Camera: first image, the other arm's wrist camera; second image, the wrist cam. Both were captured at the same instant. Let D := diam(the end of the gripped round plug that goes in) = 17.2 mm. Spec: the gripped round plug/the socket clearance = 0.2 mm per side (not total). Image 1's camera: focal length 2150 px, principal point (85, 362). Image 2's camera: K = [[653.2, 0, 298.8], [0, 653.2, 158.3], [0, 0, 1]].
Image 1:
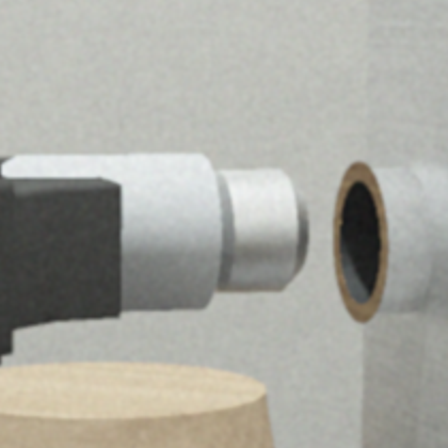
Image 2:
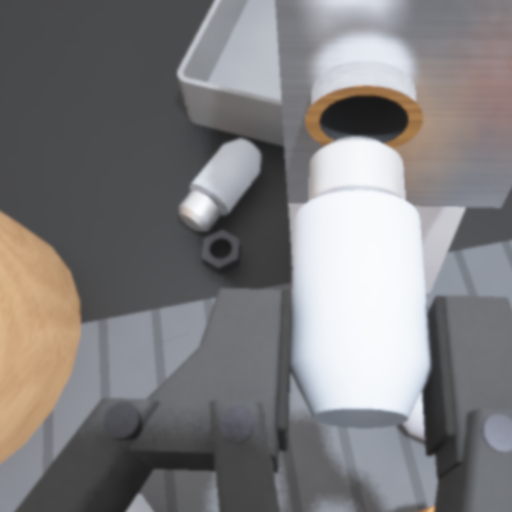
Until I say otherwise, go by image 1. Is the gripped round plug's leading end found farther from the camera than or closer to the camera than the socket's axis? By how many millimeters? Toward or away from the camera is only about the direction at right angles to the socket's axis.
Farther, 1.7 mm

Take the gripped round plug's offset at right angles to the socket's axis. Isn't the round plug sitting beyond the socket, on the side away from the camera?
Yes

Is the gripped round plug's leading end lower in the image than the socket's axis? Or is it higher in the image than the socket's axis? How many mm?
Higher, 1.9 mm

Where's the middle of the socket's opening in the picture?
(359, 242)

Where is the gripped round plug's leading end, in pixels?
(295, 230)

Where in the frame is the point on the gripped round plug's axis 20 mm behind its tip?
(158, 233)

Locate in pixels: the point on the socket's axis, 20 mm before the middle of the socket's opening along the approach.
(223, 246)

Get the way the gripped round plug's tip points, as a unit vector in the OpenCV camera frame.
[0.98, -0.03, 0.22]

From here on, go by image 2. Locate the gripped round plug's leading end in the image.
(355, 155)

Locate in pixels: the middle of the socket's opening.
(363, 122)

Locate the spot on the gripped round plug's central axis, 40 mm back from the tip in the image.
(359, 373)

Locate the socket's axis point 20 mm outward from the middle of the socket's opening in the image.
(366, 212)

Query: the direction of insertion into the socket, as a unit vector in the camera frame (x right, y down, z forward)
[0.03, -0.84, 0.54]

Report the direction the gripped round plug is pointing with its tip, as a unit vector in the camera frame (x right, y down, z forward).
[0.03, -0.84, 0.55]

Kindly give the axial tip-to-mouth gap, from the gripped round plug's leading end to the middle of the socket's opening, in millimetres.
8.9 mm

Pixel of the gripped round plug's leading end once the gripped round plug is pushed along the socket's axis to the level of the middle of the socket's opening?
(354, 116)

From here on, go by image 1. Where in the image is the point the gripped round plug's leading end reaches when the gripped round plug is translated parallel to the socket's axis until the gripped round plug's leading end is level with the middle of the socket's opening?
(355, 229)
